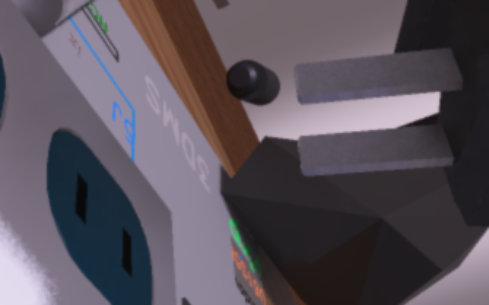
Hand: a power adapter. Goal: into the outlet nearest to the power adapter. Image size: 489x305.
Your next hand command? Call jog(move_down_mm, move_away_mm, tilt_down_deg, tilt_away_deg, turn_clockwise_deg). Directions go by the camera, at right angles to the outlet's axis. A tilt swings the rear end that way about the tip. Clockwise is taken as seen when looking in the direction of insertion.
jog(4.1, -4.4, -16, -10, 0)
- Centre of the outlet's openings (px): (105, 225)
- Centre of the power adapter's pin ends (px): (297, 121)
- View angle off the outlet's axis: 67°
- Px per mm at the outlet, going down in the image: 7.2
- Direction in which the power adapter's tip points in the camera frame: [-0.97, 0.09, 0.24]
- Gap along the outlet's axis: 29.0 mm
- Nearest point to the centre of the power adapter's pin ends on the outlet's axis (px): (305, 152)
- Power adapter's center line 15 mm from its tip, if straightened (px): (414, 77)
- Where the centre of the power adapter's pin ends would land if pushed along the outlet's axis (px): (106, 194)
